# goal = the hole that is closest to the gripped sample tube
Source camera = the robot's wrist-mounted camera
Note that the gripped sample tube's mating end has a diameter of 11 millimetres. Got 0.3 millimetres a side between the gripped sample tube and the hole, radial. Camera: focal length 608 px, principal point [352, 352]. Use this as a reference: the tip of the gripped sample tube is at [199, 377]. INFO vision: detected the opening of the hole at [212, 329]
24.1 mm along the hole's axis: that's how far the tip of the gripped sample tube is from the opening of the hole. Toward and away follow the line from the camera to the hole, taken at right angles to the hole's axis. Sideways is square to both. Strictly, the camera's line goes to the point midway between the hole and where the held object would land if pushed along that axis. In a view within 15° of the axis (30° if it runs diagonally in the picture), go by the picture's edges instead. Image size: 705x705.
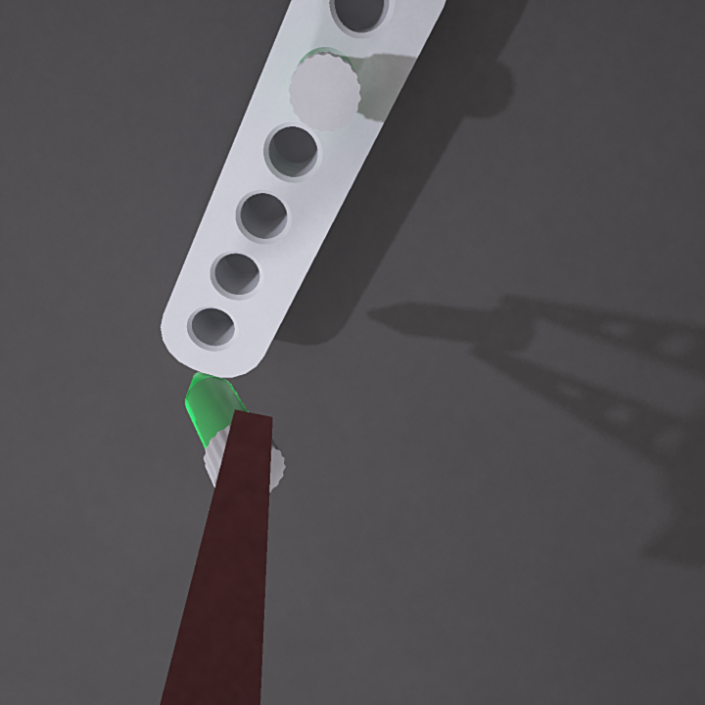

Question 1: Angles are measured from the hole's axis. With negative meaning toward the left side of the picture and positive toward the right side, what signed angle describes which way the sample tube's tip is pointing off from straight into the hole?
-23°
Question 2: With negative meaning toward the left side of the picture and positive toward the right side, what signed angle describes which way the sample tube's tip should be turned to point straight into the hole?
+23°
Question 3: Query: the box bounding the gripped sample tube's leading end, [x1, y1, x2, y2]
[193, 372, 204, 382]
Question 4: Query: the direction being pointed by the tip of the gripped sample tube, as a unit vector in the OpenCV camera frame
[-0.45, -0.45, 0.77]
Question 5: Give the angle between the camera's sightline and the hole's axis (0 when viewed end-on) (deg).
29 degrees
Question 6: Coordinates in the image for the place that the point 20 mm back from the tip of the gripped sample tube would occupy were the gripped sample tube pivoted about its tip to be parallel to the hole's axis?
[180, 428]
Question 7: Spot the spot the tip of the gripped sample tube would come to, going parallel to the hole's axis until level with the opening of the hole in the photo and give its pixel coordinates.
[215, 329]
